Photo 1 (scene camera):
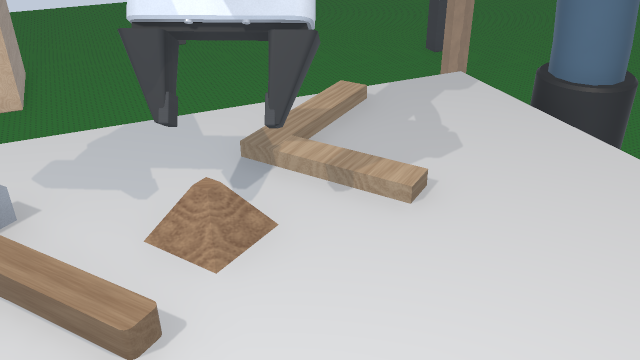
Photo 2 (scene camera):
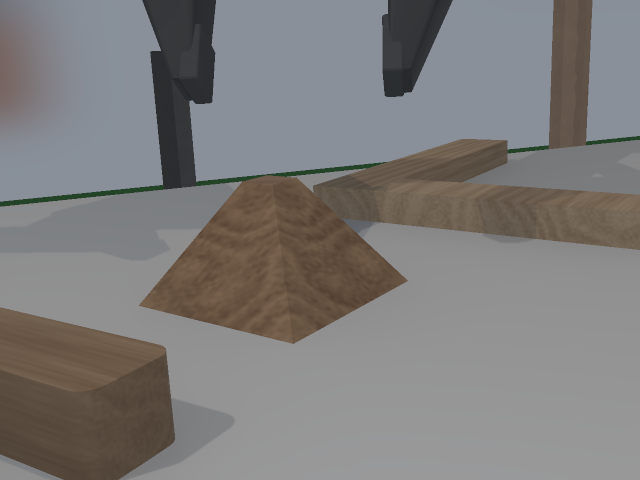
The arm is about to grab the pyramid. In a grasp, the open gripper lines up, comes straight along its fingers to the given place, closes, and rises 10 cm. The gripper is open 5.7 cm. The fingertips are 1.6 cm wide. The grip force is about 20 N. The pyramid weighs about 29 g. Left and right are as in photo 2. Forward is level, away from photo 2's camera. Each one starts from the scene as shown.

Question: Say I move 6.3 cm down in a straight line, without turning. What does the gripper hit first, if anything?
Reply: The table

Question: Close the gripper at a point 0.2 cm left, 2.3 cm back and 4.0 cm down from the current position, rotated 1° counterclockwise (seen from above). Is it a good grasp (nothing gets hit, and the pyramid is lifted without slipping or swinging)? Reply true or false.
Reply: false
